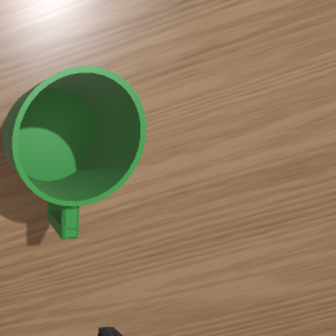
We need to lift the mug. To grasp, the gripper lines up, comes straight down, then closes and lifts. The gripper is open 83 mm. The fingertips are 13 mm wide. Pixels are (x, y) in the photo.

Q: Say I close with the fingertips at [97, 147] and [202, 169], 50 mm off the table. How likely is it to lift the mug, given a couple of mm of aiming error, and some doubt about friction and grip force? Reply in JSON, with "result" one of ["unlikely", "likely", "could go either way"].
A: {"result": "likely"}
